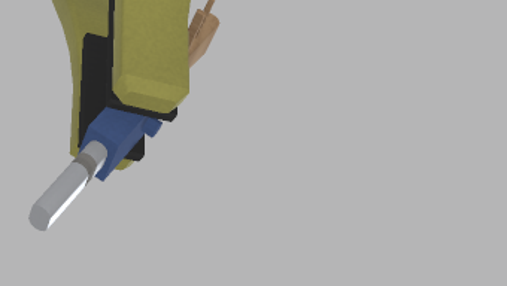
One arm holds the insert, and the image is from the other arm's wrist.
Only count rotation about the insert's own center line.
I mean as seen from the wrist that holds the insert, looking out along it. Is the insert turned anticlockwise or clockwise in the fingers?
clockwise
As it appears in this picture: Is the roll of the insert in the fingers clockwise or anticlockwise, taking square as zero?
anticlockwise
